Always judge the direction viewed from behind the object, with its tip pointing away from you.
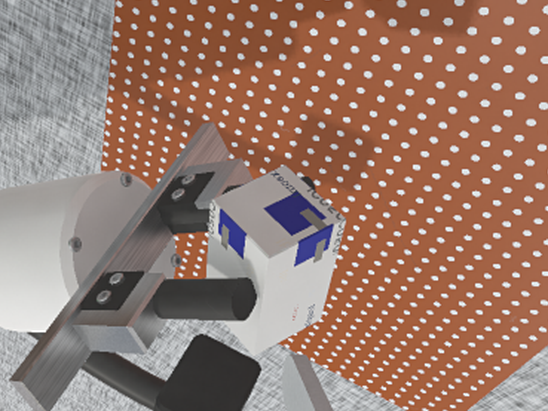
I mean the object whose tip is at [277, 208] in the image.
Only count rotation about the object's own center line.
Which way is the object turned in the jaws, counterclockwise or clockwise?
Counterclockwise
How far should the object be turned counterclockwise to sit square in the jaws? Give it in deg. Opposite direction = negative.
-29.3
